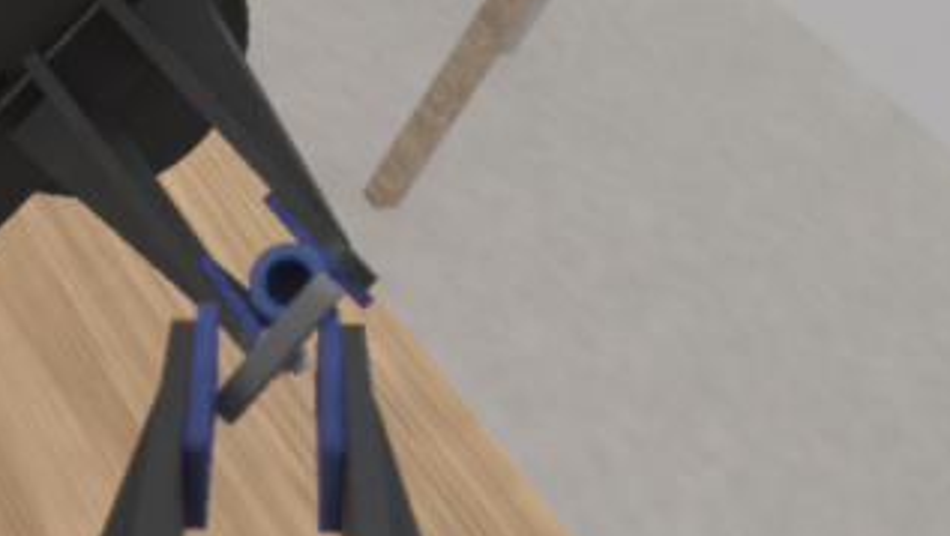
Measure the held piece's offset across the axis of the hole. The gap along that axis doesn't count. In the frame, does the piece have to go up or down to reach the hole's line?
It has to go up in the frame.
